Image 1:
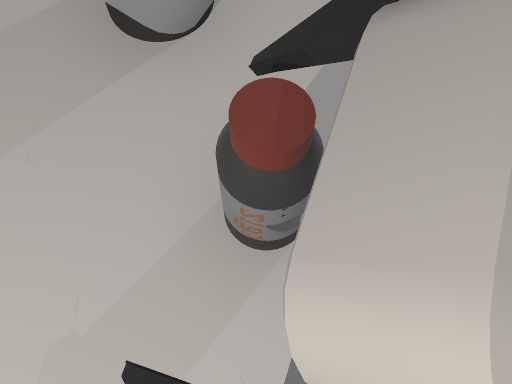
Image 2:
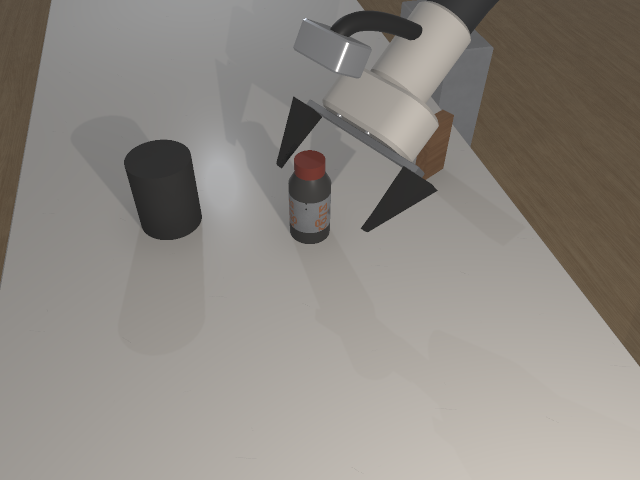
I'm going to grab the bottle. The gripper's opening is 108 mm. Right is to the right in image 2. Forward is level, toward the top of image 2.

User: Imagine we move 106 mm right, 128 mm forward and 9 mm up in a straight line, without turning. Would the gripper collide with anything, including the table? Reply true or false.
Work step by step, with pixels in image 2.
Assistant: Path of the gripper's tip: (318, 196) to (422, 109)
Height above the table: 70 mm to 80 mm
Nothing is in the way.
Answer: false
